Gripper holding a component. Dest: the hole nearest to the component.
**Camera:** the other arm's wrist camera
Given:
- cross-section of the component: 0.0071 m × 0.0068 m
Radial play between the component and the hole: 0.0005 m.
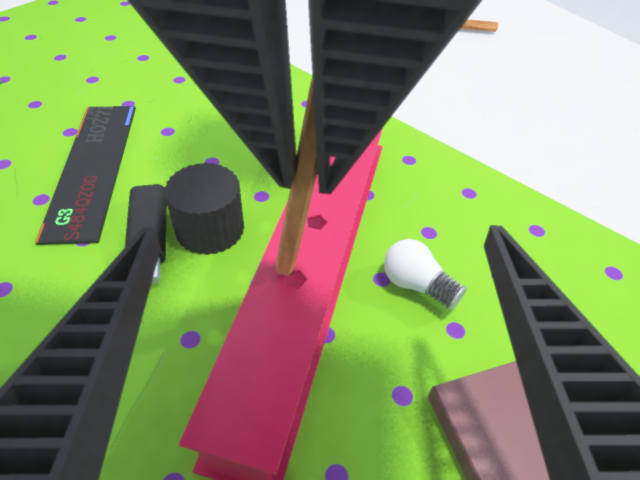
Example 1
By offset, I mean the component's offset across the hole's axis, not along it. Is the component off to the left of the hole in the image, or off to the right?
It's off to the left.
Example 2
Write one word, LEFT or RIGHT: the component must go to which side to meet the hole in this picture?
RIGHT
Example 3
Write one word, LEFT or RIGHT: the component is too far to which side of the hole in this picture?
LEFT
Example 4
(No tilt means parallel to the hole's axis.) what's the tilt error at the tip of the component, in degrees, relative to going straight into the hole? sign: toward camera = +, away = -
-2.4°
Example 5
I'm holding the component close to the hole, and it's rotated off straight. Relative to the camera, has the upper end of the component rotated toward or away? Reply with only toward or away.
toward
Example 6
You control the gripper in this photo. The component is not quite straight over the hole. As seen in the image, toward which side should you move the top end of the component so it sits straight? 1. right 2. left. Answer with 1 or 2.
2
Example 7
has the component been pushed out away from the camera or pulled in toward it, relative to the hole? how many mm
pushed out away from the camera, 4 mm
